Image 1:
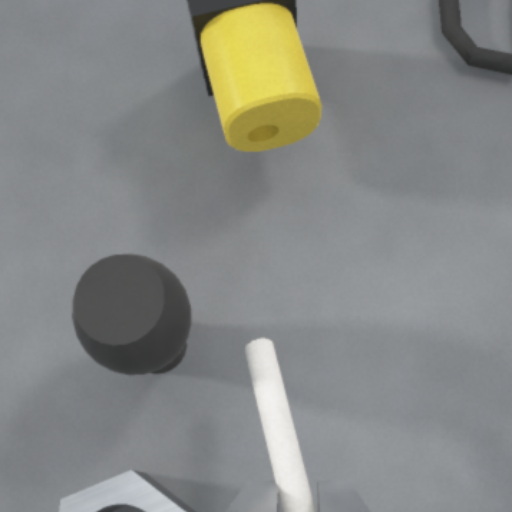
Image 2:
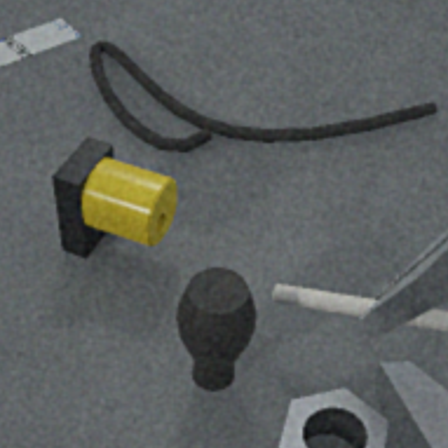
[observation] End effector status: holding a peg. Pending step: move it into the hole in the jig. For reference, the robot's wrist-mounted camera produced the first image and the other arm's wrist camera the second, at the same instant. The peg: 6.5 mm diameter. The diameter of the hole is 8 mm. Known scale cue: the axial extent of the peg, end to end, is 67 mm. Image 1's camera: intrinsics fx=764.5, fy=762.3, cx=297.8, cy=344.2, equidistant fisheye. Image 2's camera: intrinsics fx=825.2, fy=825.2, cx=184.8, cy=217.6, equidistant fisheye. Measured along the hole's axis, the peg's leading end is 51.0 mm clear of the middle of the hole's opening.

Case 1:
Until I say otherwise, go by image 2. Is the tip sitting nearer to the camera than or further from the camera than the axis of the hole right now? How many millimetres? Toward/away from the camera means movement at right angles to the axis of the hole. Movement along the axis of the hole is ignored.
nearer, 9.1 mm

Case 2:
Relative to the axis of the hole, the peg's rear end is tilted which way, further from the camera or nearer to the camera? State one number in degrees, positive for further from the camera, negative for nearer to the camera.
-12

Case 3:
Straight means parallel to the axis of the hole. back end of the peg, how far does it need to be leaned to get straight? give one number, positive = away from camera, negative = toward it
+12°

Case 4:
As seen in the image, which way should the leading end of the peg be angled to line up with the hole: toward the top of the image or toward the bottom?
top

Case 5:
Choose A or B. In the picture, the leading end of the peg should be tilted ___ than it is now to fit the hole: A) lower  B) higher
B
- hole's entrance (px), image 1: (263, 133)
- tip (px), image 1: (258, 344)
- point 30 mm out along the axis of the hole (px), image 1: (294, 244)
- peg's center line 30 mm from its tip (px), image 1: (288, 469)
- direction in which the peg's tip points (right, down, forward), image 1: [-0.23, -0.87, 0.44]
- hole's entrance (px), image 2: (160, 222)
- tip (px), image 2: (275, 292)
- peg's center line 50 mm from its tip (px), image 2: (416, 316)
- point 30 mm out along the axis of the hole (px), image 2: (235, 247)
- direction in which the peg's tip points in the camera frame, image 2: [-0.87, -0.12, 0.48]
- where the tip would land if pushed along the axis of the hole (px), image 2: (143, 247)
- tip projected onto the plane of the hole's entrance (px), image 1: (207, 147)
